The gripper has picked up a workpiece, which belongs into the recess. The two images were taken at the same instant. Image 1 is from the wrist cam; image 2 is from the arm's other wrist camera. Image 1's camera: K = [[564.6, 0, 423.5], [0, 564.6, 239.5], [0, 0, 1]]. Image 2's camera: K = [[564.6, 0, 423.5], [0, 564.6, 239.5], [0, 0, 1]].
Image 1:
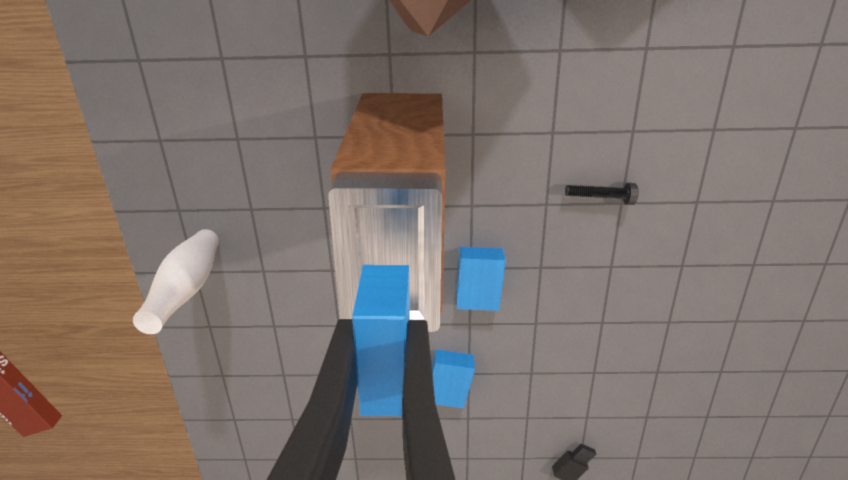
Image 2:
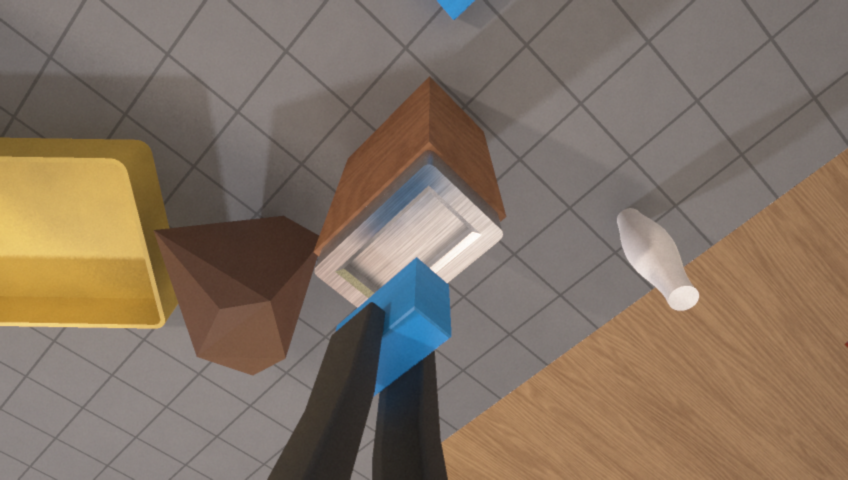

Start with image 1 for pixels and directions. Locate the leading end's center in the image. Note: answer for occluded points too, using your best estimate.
[388, 312]

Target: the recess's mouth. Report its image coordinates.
[387, 265]

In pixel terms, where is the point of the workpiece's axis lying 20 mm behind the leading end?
[382, 358]

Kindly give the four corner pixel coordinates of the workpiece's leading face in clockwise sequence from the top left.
[365, 265], [407, 265], [409, 355], [370, 355]

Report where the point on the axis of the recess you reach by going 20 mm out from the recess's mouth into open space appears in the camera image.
[383, 299]

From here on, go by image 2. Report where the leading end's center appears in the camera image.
[391, 304]

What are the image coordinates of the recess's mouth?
[406, 253]

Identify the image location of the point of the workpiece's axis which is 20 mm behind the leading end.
[387, 349]

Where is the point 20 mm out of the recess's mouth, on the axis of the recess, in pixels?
[404, 286]

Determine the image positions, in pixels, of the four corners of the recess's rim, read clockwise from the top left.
[343, 271], [428, 193], [472, 234], [387, 306]

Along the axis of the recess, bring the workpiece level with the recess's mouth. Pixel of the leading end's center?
[397, 253]

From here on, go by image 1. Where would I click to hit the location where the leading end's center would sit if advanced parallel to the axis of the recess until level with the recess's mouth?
[394, 259]

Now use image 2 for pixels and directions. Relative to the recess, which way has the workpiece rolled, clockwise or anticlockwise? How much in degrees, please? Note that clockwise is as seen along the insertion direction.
0°

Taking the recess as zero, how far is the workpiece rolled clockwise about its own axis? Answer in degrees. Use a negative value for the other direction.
0

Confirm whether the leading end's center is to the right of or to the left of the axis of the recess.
left
